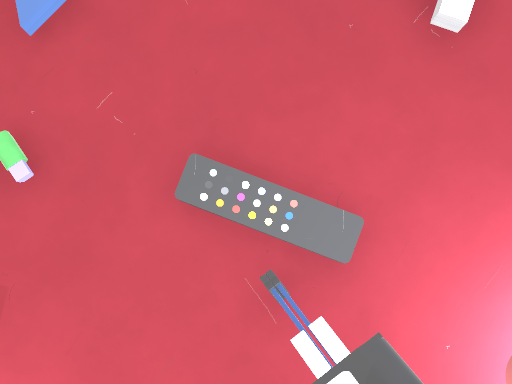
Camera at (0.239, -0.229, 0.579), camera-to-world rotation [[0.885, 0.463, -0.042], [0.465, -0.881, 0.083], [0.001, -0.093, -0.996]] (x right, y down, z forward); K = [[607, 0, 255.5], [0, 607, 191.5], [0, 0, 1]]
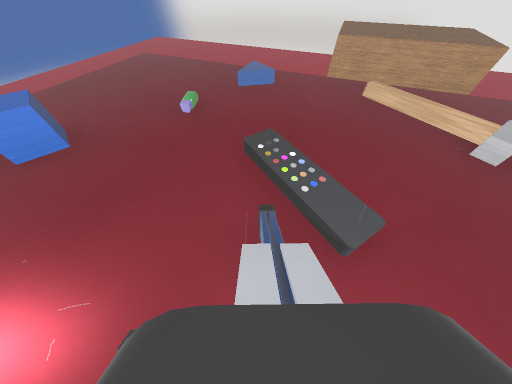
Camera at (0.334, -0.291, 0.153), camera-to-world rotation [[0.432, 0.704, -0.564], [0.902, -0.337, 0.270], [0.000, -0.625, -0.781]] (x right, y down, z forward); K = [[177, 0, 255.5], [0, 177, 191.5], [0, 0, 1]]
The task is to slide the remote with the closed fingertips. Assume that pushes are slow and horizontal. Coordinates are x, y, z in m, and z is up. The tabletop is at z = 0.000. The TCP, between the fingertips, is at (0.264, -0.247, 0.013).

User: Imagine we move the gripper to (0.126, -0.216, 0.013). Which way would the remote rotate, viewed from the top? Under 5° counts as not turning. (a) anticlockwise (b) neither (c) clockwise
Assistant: b

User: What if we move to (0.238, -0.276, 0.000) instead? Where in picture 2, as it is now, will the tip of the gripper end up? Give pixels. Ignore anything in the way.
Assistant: (228, 214)

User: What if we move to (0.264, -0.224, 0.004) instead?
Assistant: (286, 213)

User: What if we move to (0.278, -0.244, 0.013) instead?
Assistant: (276, 229)

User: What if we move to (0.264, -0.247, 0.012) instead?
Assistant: (265, 218)

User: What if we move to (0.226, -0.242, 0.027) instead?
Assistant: (253, 178)
